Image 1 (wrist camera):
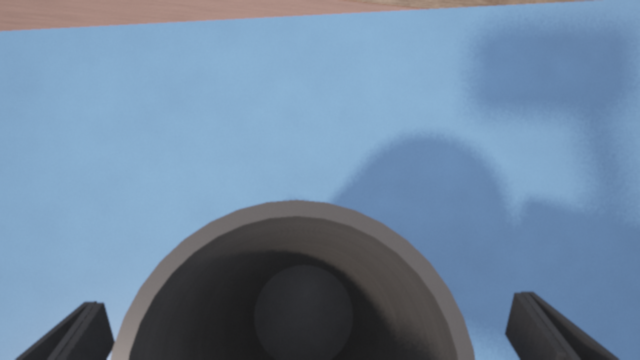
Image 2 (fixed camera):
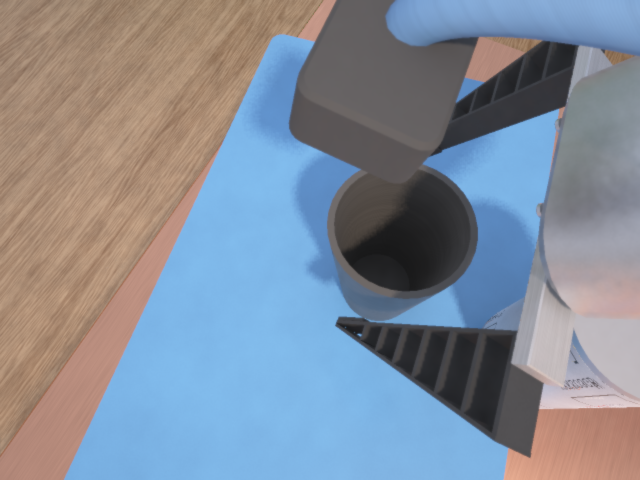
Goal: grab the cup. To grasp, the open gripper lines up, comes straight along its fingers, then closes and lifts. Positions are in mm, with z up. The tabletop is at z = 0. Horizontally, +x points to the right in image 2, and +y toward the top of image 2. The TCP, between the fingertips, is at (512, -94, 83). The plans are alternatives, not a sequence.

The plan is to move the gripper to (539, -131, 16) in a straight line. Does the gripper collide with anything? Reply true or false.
true

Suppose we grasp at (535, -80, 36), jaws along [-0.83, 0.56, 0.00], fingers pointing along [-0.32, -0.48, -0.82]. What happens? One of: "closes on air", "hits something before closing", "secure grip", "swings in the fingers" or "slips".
slips

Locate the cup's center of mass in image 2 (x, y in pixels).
(387, 261)

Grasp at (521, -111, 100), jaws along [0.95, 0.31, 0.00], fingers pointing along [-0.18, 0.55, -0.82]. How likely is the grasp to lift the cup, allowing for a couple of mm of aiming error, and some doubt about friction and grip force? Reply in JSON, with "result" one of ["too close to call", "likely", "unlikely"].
{"result": "likely"}

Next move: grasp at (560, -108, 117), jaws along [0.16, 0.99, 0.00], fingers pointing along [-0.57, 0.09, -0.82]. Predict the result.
The fingers miss it, and close on air.

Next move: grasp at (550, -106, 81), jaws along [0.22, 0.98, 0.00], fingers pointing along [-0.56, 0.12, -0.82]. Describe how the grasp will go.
A finger catches its edge, and pushes it aside.

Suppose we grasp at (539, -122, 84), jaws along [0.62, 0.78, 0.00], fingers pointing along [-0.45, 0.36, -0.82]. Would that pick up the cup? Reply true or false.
false

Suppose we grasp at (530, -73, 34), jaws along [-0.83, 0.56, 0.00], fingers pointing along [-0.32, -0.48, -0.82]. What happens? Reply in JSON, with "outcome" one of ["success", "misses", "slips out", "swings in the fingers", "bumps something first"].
{"outcome": "slips out"}

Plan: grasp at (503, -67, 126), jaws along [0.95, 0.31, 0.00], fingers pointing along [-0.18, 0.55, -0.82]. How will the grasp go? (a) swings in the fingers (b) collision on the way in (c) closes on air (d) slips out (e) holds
c
